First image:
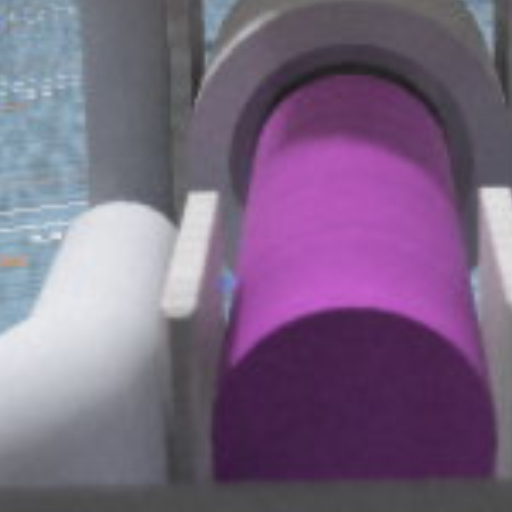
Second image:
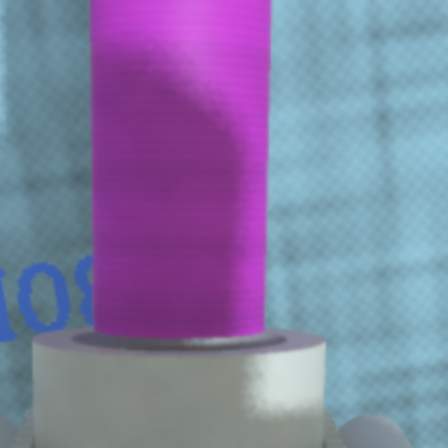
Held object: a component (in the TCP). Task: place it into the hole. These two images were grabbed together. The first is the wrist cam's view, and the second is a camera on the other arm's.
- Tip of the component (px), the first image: [351, 171]
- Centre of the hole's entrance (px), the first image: [351, 165]
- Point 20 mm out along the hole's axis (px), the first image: [353, 246]
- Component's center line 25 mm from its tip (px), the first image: [352, 278]
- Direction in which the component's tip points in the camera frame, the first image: [-0.01, -0.36, 0.93]
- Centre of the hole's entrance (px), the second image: [179, 338]
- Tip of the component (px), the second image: [179, 329]
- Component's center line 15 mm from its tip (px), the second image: [180, 133]
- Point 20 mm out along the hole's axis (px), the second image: [179, 74]
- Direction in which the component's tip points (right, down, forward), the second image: [-0.01, 0.97, 0.24]
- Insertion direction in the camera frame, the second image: [-0.01, 0.97, 0.25]
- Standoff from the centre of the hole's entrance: 0.7 mm
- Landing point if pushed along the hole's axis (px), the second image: [179, 338]
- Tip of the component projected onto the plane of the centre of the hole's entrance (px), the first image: [351, 168]

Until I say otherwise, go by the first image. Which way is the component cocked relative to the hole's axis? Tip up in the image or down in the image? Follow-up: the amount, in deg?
0°
